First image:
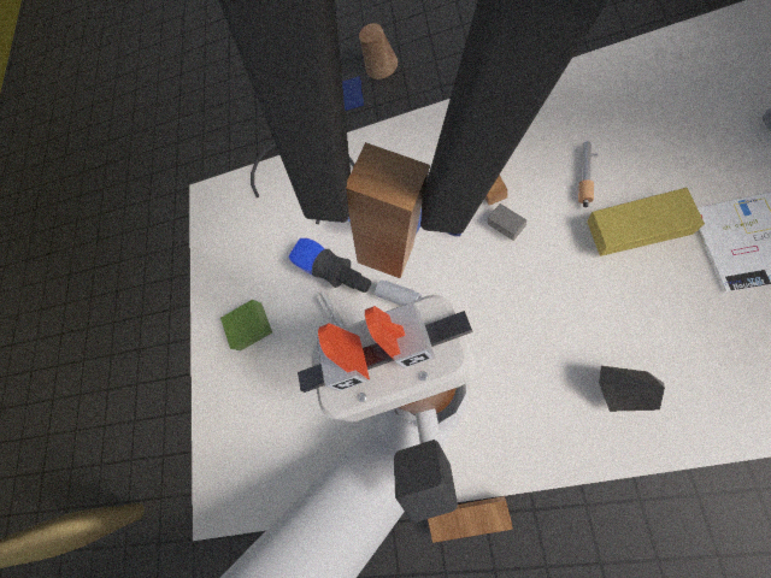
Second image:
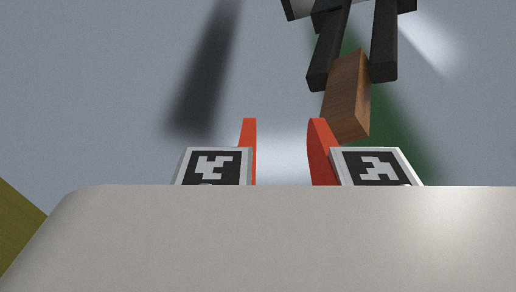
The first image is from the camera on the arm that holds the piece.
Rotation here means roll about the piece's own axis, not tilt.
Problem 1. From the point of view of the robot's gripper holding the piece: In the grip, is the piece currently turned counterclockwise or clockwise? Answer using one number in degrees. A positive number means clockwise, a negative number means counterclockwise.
16
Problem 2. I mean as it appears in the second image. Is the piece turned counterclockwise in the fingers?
yes
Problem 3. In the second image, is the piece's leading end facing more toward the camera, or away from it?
toward
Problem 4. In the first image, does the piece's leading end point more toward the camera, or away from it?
away
